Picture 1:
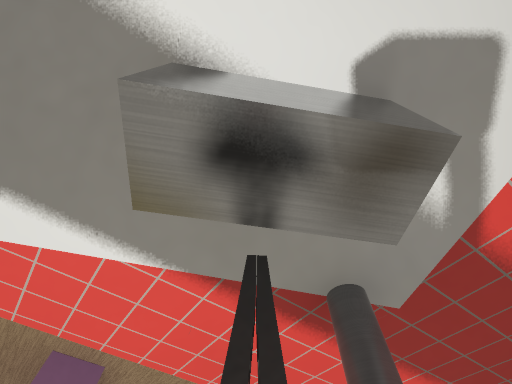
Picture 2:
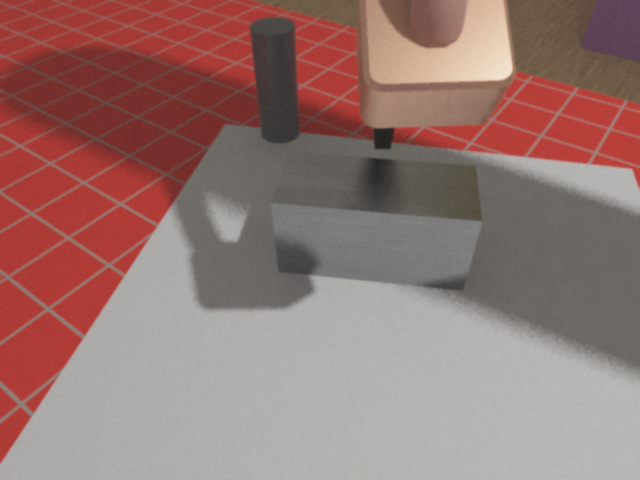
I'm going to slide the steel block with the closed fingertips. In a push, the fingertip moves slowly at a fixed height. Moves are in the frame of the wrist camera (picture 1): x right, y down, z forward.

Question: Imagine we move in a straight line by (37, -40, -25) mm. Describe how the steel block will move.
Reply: It slides, and turns counterclockwise by about 30° (seen from above).
